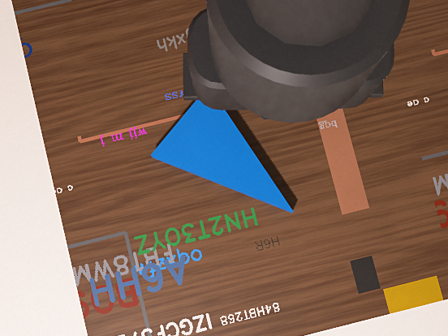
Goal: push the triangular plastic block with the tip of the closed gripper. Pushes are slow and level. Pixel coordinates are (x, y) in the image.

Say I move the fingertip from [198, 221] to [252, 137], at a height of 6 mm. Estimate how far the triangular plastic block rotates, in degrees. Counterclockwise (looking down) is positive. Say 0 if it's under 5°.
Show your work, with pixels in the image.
In the image, it goes mostly up.
The center of mass is at [217, 151].
The push's line passes right of the center of mass.
Pushing up, right of the center of mass, turns it counterclockwise.
Answer: 49
